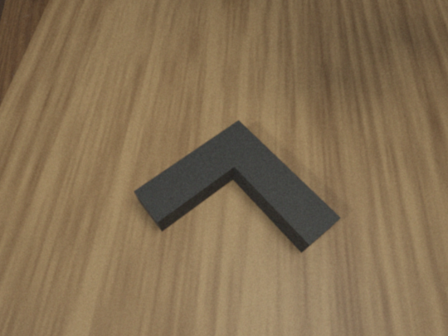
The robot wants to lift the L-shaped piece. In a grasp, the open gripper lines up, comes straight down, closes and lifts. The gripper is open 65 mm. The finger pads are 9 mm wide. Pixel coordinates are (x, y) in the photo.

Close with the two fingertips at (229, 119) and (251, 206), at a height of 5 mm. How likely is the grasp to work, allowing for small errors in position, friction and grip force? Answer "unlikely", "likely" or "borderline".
borderline
